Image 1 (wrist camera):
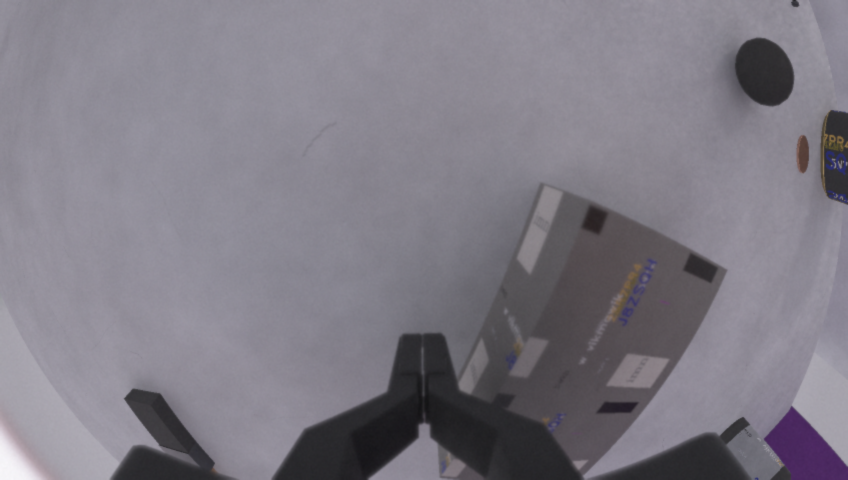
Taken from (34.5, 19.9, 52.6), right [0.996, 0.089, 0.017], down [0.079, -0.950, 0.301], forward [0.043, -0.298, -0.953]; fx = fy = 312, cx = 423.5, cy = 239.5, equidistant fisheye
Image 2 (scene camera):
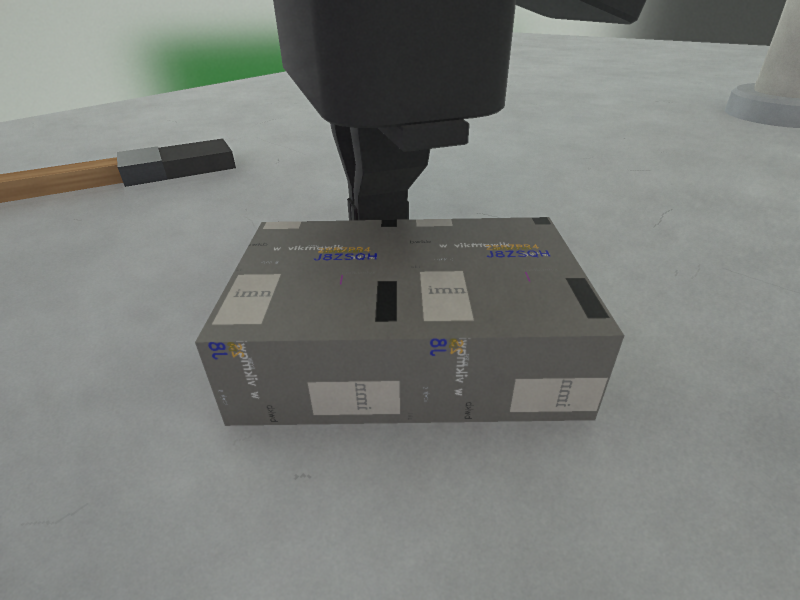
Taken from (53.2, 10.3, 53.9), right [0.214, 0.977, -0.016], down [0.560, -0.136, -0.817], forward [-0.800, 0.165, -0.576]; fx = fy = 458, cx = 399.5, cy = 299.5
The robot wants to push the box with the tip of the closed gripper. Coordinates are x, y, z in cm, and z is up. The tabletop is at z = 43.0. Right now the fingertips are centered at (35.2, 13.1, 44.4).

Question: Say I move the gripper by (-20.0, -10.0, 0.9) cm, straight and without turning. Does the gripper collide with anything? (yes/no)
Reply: no

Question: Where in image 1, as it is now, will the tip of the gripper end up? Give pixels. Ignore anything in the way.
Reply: (118, 419)

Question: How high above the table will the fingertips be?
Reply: 2.3 cm
